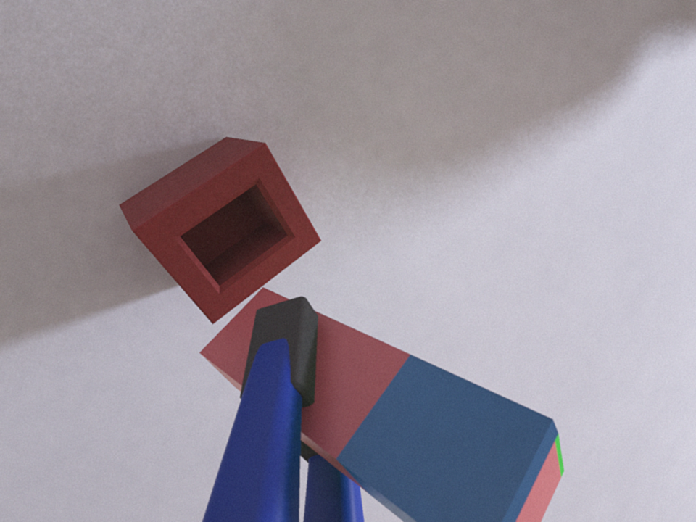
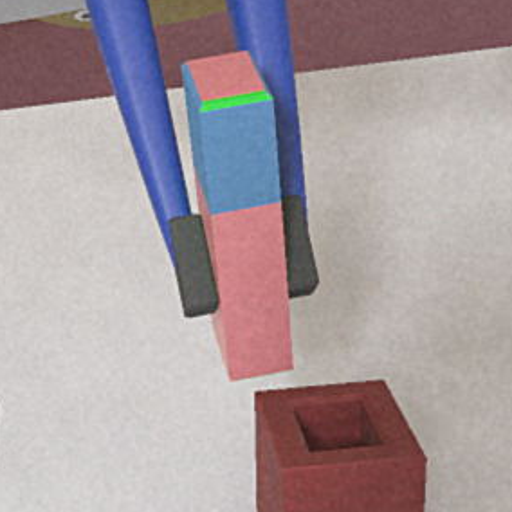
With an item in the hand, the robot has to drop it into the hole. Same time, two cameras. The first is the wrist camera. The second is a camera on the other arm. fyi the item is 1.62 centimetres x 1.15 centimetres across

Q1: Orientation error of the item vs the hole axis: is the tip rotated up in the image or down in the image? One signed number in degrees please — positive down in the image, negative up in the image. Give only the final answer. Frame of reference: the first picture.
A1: 1

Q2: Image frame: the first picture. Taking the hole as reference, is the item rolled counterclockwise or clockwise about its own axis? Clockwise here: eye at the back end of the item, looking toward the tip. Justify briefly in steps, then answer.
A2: Across its tip, its midline runs from (218, 365) to (272, 308)
Matched to the hole, that would run from (217, 364) to (272, 308)
So it's rolled about 2° counterclockwise
Answer: counterclockwise

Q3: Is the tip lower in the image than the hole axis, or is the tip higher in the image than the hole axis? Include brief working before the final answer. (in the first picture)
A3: Tip at (246, 335), hole at (239, 236)
Gap along the axis ≈ 9.9 mm
Pushed straight in, it lands at (230, 315)
Its miss has a component of 76.3 px down in the image
Scale that way ≈ 4.55 px/mm
Offset = 76.3 / 4.55 = 16.8 mm
Answer: lower

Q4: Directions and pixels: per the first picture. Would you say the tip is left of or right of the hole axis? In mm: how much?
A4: left, 3.2 mm
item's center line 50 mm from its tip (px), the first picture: (486, 484)
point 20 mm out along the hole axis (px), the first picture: (277, 265)
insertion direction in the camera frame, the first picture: [-0.52, -0.29, 0.81]
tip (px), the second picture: (252, 351)
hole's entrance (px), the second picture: (336, 421)
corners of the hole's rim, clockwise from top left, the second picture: (290, 401), (361, 395), (384, 442), (310, 449)
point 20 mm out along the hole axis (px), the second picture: (337, 319)
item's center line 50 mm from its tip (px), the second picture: (228, 106)
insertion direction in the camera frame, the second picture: [0.04, 0.89, 0.45]
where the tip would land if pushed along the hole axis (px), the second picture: (253, 399)

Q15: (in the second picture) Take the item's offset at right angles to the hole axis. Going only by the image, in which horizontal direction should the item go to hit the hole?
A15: Rightward
